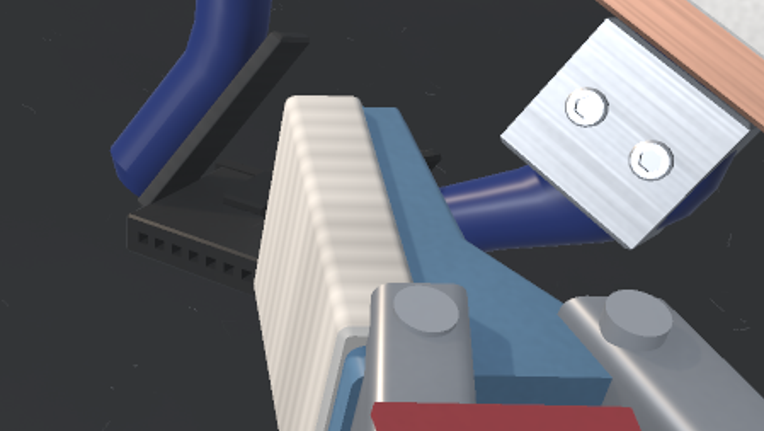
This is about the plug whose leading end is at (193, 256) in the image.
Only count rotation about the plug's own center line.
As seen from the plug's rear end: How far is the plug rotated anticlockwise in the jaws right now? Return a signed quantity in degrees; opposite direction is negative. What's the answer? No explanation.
-30

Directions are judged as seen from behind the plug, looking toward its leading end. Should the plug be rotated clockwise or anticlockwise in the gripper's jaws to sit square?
Anticlockwise

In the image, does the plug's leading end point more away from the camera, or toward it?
Toward
